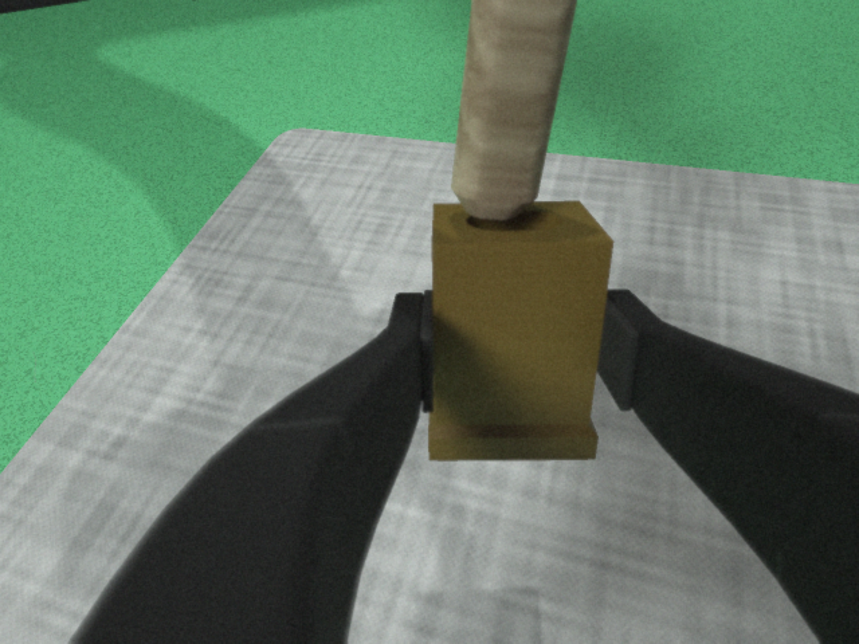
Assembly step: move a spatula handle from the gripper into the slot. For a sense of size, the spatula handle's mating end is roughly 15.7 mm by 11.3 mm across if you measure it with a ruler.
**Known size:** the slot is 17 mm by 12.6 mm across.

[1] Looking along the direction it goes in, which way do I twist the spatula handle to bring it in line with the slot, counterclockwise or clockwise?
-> Twist it 4° clockwise.
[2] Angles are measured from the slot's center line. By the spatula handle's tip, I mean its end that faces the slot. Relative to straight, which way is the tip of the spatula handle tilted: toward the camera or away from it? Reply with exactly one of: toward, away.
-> away
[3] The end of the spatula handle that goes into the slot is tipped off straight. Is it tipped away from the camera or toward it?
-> away
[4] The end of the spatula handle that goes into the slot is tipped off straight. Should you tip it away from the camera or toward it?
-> toward
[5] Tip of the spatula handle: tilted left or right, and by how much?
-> Left by 7°
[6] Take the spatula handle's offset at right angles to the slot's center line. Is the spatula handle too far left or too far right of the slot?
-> left
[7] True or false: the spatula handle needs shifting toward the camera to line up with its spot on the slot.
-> True
